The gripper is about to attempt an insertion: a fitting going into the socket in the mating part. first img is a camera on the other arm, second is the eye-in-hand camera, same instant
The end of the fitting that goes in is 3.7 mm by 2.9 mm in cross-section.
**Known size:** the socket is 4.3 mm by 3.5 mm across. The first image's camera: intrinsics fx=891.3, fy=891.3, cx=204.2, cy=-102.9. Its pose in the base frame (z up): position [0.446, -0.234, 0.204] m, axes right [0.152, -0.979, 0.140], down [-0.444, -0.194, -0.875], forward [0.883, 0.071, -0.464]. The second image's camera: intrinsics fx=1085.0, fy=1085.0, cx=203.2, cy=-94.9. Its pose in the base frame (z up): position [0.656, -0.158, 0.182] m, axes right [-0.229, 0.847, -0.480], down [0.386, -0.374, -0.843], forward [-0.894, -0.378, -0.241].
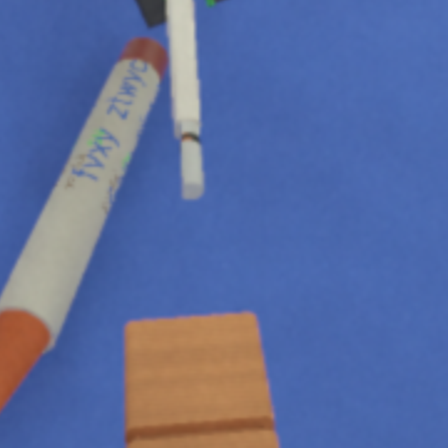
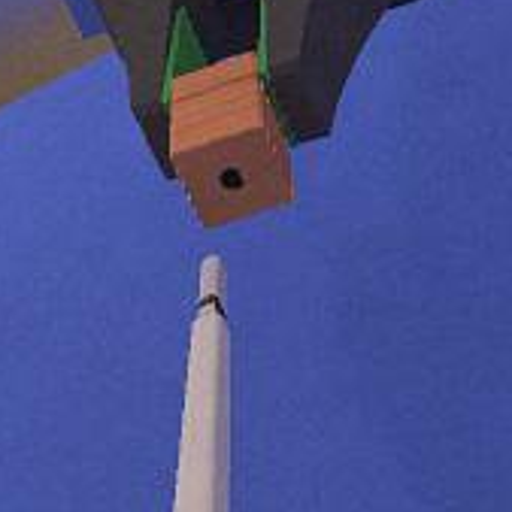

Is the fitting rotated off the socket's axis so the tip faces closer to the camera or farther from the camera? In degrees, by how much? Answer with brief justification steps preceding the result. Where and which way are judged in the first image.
Tip at x=191, y=191
30 mm back along its center line: x=183, y=61
If it were straight, that would be at x=178, y=75
The difference has a component of 14.5 px closer to the camera
At about 4.76 px/mm, that's 14.5 / 4.76 = 3.0 mm
Its back end leans asin(3.0 / 30) = 6° that way, so its tip points farther from the camera
So: farther, 6°
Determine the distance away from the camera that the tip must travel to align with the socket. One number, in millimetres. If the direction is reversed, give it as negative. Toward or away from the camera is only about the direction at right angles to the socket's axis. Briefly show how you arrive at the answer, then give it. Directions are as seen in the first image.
The first image: tip at x=191, y=191, socket at x=190, y=362
The second image: tip at x=215, y=266, socket at x=233, y=178
Let g be the gap along the axis, d the offset away from the first image's camera, and s the offset to the right in the first image
s ≈ 2.3 mm
In the first image it looks 22.3 mm out along the axis: 0.77 g - 0.64 d + 0.01 s = 22.3
In the second image it looks 11.4 mm out along the axis: 0.59 g + 0.78 d + 0.18 s = 11.4
Solving: g = 25.0 mm, d = -4.8 mm
So: 4.8
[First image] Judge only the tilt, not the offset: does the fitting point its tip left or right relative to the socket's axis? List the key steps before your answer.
Tip at x=191, y=191
30 mm back along its center line: x=183, y=61
If it were straight, that would be at x=178, y=75
The difference has a component of 6.0 px right
At about 5.63 px/mm, that's 6.0 / 5.63 = 1.1 mm
Its back end leans asin(1.1 / 30) = 2° that way, so its tip points left
So: left
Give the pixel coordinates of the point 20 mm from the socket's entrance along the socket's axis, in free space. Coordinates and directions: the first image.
x=180, y=243
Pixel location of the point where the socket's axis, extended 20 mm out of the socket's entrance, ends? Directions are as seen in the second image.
x=239, y=264
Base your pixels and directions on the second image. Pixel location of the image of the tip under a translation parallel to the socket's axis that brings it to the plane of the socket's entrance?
x=210, y=158
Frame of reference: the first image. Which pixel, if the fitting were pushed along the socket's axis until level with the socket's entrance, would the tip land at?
x=206, y=331
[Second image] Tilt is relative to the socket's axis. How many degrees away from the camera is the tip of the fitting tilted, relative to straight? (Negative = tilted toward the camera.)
5°
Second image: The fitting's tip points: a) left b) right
b
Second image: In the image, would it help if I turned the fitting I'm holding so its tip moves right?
No
